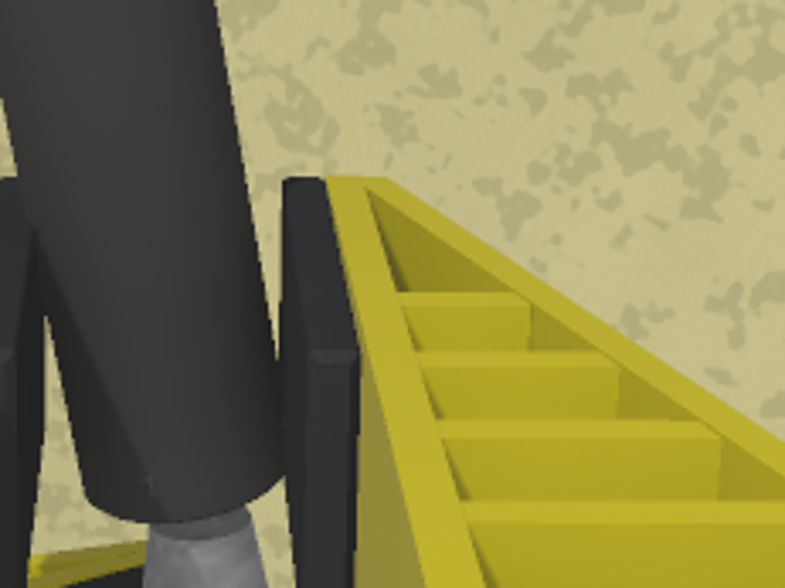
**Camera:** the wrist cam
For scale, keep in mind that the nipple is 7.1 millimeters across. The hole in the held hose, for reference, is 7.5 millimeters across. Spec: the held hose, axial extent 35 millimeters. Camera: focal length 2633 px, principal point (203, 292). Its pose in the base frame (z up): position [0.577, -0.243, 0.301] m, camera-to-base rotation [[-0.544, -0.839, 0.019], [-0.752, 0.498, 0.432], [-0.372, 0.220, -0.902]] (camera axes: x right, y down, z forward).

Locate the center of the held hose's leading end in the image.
(189, 474)

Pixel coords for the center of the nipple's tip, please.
(200, 518)

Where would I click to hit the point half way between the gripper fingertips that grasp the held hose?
(162, 301)

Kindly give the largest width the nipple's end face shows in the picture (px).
102 px

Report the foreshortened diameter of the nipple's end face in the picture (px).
44 px

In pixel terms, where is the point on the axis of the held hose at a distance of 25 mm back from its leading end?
(105, 36)

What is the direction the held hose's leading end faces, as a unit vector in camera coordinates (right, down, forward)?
[0.17, 0.91, 0.39]

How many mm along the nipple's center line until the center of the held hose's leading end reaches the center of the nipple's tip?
2.1 mm

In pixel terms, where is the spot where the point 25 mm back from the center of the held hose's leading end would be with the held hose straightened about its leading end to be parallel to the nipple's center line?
(157, 24)

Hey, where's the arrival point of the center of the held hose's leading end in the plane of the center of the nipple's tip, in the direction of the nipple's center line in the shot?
(191, 509)

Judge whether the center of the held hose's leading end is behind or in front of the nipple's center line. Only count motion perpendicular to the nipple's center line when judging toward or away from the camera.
Behind

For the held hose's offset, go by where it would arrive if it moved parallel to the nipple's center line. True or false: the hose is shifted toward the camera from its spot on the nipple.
False

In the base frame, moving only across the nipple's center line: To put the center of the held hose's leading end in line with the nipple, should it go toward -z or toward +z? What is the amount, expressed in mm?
+z, 0.9 mm

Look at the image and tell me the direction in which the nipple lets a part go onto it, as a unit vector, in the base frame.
[-0.81, 0.57, -0.13]

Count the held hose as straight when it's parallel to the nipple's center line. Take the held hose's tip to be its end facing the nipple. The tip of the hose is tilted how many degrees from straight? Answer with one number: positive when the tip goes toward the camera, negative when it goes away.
-3°

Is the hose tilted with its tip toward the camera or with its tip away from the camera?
It's tilted 3° with its tip away from the camera.

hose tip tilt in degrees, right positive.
6

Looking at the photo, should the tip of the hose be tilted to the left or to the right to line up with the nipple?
To the left.

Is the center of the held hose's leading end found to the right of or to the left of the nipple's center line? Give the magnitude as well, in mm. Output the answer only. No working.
Left, 0.4 mm

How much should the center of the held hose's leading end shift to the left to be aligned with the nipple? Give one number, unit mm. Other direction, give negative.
-0.4

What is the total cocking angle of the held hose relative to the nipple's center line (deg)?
7°
